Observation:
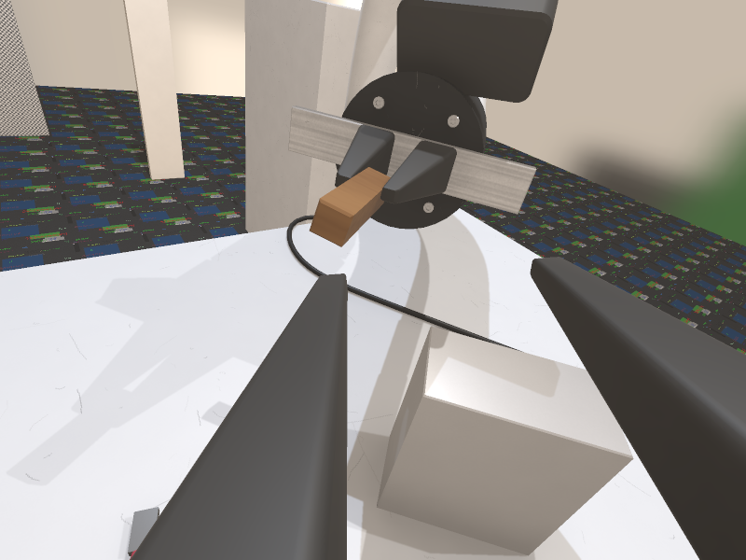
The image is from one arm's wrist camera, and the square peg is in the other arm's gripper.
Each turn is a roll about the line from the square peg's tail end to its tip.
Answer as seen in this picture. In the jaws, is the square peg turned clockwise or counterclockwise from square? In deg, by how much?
10° clockwise
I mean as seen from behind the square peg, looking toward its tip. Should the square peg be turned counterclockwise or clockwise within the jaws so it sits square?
Clockwise
